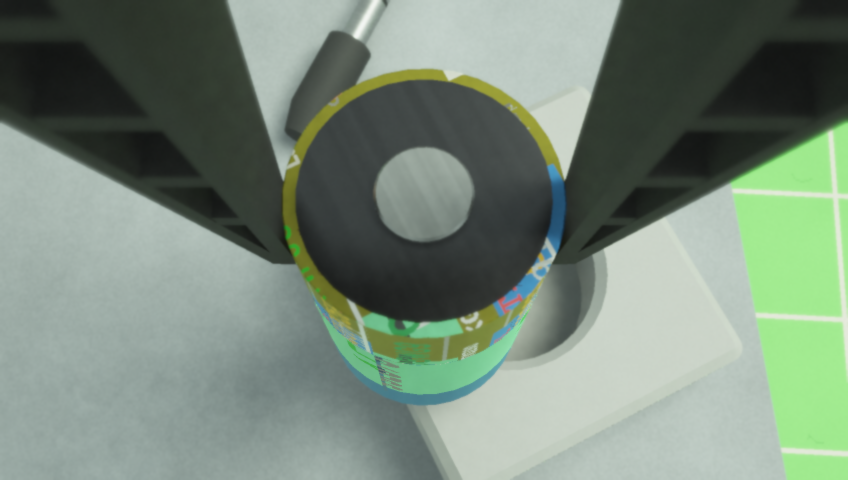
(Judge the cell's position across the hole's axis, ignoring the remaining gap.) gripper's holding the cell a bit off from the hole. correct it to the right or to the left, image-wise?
to the right
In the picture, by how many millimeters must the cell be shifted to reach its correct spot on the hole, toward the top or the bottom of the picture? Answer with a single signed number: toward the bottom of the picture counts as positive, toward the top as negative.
-11 mm
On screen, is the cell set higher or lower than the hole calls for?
lower
